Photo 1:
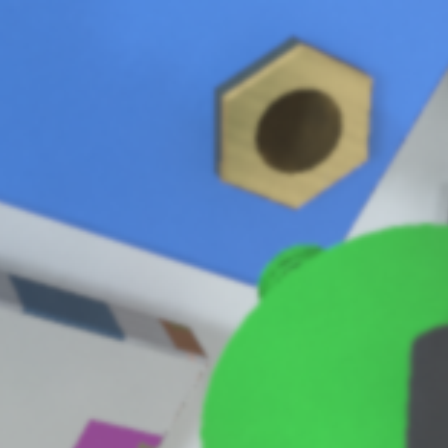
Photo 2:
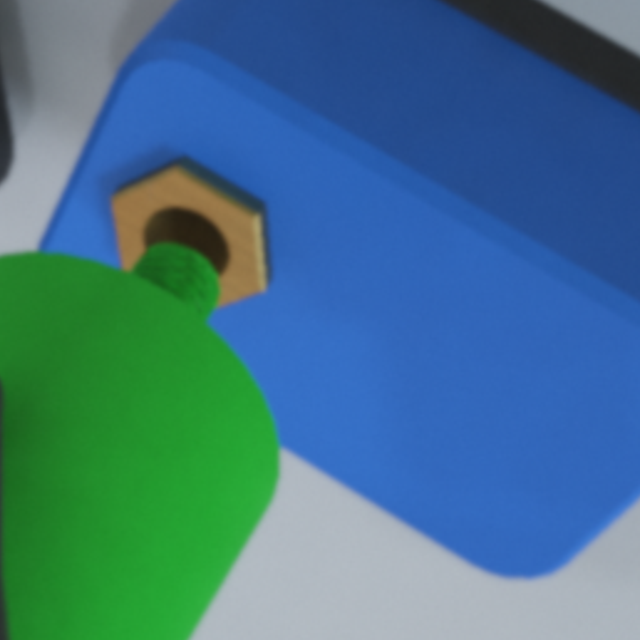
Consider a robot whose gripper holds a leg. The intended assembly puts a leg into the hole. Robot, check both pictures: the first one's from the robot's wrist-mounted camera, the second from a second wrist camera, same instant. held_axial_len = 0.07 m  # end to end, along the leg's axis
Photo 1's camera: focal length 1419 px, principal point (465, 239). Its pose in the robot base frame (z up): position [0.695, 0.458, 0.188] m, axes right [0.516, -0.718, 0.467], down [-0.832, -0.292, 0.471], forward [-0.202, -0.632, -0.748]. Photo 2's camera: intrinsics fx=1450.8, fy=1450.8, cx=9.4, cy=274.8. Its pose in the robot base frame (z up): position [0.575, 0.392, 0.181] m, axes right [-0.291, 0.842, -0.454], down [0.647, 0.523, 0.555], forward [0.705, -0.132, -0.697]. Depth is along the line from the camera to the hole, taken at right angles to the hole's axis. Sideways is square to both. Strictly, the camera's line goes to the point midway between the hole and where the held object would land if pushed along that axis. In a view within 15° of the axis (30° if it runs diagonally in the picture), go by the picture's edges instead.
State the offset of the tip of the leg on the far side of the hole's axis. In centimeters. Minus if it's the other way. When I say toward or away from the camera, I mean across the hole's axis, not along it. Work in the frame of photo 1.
0.2
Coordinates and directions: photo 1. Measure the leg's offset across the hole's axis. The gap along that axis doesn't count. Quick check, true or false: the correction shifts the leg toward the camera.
True
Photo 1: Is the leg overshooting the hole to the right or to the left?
left
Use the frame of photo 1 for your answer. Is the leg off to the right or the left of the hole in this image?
The left
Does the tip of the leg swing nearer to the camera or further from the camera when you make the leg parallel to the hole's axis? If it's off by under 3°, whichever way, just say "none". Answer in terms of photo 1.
none
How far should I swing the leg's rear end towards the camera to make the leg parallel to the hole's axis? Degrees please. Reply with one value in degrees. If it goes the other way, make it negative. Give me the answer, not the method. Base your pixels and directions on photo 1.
-1
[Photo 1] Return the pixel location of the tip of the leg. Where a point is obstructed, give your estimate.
(297, 280)
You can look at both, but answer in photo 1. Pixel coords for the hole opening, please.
(299, 131)
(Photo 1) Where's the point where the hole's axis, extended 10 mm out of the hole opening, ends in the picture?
(341, 177)
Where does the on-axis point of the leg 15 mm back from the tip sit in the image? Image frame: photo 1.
(366, 371)
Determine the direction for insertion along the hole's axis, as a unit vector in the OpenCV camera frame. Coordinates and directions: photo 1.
[-0.47, -0.47, 0.75]
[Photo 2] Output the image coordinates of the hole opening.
(185, 246)
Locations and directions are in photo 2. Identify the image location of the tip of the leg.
(178, 279)
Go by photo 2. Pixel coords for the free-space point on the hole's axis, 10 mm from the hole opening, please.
(145, 305)
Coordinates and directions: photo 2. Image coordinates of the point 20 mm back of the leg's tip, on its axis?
(81, 429)
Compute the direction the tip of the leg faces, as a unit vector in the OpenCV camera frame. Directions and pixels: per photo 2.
[0.45, -0.56, 0.69]
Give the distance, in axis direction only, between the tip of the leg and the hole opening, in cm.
1.5 cm
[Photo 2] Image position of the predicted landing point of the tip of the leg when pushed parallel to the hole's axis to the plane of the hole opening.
(238, 190)
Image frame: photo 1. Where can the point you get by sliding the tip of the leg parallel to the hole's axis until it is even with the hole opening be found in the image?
(239, 205)
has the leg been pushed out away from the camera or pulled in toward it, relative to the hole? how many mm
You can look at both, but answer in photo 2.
pulled in toward the camera, 9 mm
